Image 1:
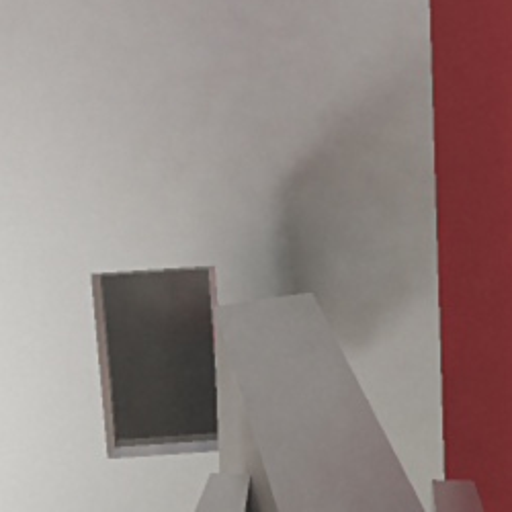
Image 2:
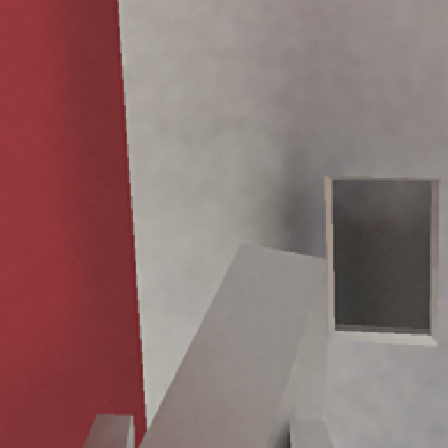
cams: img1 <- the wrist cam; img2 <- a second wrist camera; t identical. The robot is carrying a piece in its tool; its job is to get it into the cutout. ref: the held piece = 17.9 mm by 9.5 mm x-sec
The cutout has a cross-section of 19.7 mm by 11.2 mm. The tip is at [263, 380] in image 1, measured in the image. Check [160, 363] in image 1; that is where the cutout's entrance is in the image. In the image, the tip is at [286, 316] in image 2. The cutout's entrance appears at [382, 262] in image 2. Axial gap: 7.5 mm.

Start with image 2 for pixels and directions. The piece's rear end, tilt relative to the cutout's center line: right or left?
Left

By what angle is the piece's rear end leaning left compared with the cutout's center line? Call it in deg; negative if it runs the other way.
+12

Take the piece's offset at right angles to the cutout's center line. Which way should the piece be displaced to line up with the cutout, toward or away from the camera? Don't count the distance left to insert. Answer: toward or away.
toward

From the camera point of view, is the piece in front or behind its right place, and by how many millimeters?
Behind, 2 mm

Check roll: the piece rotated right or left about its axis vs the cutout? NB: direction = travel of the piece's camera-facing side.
Right

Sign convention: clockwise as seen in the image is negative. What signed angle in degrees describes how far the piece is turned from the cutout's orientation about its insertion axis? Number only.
-2

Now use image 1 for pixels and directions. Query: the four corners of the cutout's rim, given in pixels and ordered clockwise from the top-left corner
[98, 279], [208, 272], [220, 444], [114, 452]

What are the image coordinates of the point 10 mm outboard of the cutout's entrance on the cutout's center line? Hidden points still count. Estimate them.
[149, 427]

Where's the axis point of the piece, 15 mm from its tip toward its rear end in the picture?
[299, 482]

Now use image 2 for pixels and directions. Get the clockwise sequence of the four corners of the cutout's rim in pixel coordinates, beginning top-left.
[331, 182], [432, 185], [431, 340], [334, 334]

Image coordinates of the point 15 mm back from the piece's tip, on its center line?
[248, 418]

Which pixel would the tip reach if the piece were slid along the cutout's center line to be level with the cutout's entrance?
[288, 275]

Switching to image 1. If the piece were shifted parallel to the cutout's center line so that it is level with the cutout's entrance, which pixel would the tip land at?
[263, 336]

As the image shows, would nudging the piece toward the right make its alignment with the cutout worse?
Yes

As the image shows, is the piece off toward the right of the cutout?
Yes
